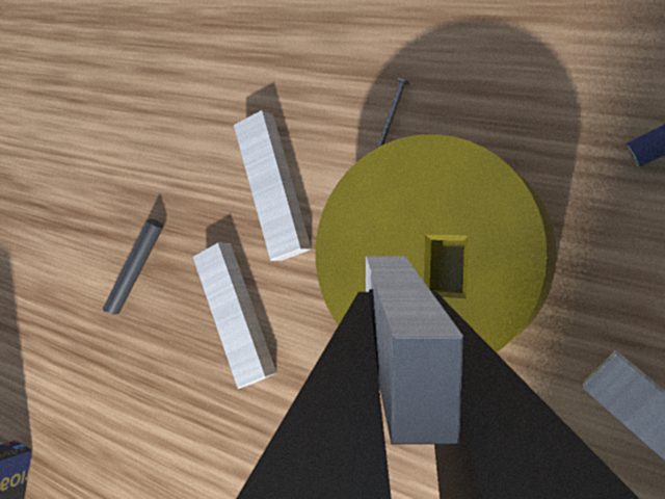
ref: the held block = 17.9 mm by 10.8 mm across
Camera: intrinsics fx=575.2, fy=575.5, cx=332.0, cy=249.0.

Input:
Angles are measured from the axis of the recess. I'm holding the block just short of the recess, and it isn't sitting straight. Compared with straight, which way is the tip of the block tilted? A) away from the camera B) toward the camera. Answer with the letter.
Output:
A
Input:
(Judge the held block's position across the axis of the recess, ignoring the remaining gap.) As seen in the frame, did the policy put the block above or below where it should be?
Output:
Below
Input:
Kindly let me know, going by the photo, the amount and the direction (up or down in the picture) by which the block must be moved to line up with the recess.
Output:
Up, 5 mm
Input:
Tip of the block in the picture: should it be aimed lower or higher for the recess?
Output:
lower
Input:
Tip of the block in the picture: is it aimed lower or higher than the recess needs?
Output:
higher
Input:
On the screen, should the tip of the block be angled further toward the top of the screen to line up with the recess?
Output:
No
